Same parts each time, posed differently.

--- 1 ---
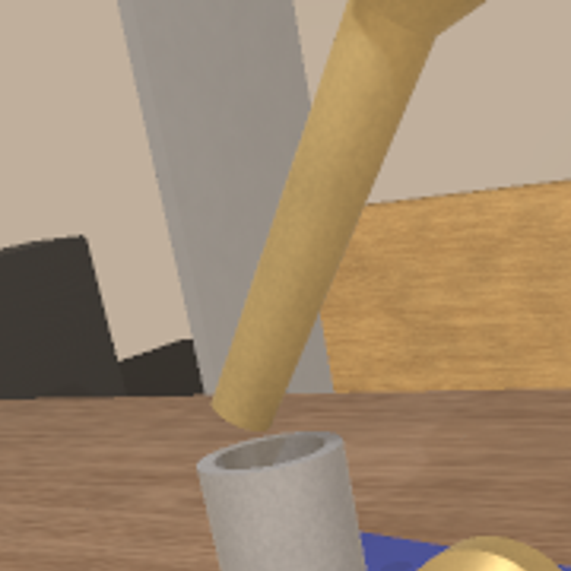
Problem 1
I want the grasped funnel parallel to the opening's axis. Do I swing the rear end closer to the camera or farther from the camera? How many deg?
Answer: farther, 17°
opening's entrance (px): (269, 452)
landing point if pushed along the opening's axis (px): (250, 453)

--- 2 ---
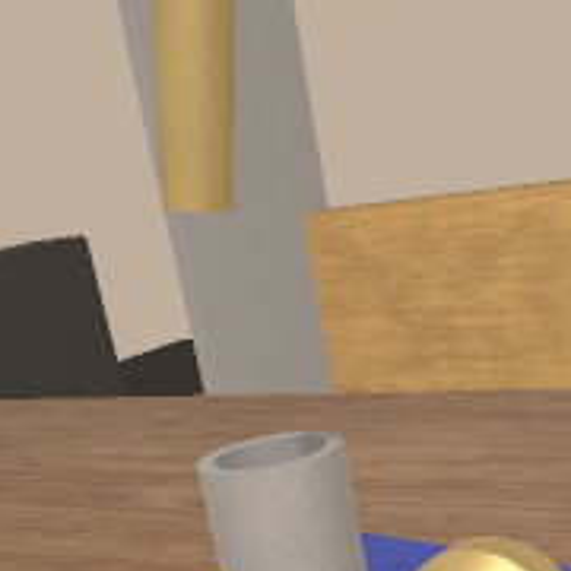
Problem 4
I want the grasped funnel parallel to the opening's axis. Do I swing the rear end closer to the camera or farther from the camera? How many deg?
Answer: closer, 2°
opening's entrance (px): (269, 452)
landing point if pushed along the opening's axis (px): (251, 466)

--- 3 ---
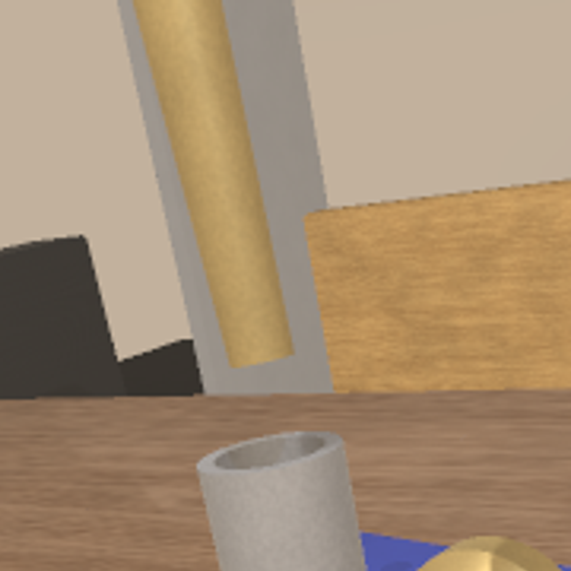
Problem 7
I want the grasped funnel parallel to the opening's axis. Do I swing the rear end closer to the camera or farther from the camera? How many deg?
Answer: closer, 6°
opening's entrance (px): (269, 452)
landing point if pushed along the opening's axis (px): (282, 457)

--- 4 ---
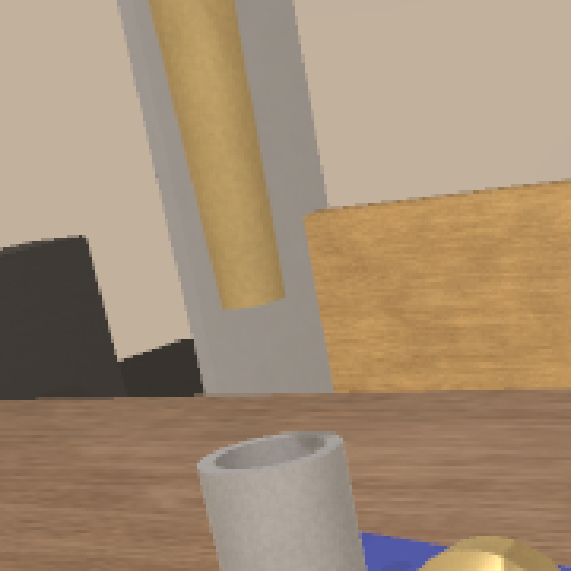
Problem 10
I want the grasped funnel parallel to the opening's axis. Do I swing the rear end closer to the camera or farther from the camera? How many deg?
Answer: 0°
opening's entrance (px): (269, 452)
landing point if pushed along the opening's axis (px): (283, 447)

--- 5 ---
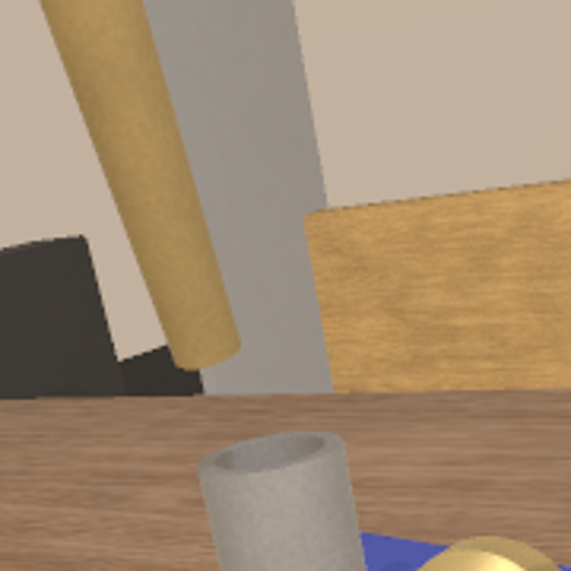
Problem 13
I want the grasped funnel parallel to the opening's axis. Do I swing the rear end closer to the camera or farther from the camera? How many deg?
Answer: farther, 15°
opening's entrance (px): (269, 452)
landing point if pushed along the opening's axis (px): (235, 477)

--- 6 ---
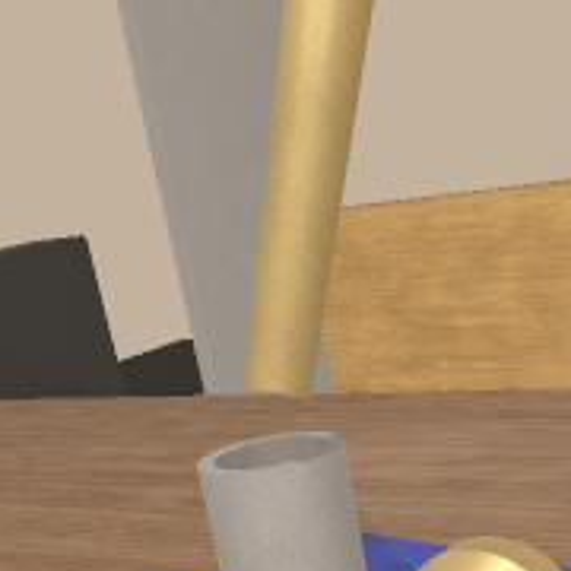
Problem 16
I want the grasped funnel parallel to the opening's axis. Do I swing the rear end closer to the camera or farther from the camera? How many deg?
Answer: closer, 11°
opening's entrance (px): (269, 452)
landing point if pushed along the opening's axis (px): (290, 463)

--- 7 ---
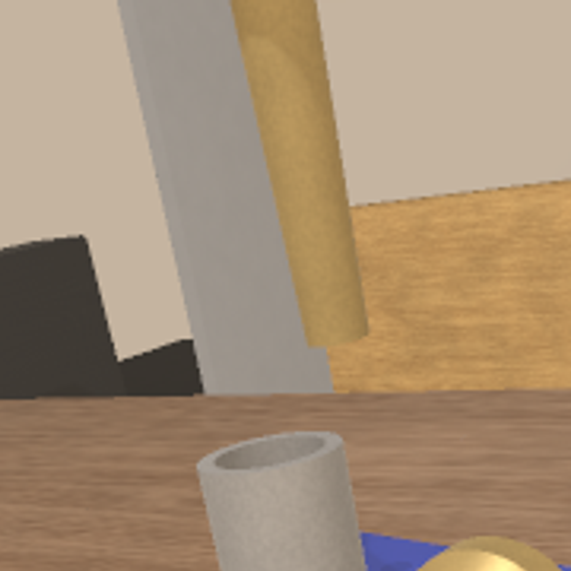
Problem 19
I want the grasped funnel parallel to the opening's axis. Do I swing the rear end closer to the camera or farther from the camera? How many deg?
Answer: 0°
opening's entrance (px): (269, 452)
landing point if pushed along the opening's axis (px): (354, 432)

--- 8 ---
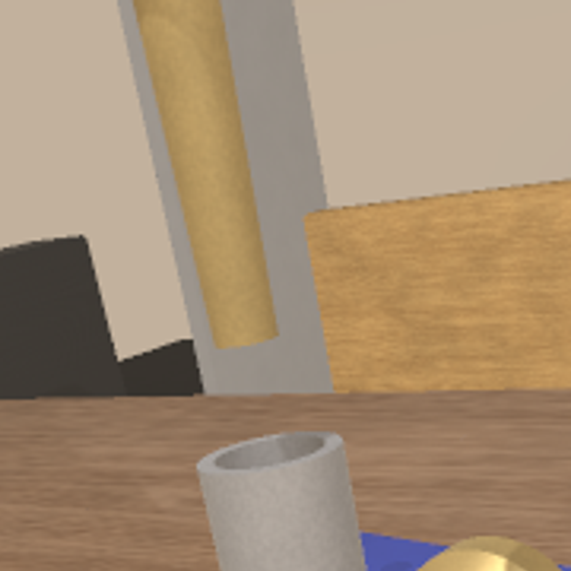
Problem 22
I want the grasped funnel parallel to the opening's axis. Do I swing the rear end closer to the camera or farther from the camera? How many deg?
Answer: 0°
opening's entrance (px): (269, 452)
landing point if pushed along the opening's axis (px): (269, 452)
